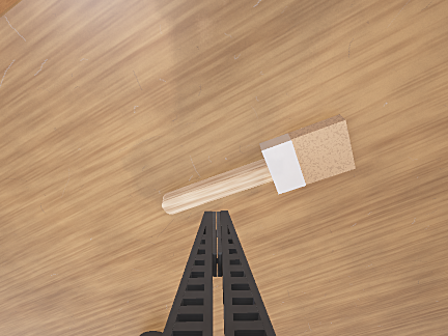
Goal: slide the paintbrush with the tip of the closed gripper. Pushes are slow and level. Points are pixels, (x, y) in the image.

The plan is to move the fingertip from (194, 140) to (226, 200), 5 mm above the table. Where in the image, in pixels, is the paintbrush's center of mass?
(270, 168)

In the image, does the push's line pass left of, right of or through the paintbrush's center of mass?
Left of it

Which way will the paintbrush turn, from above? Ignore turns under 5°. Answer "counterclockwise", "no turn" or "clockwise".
counterclockwise
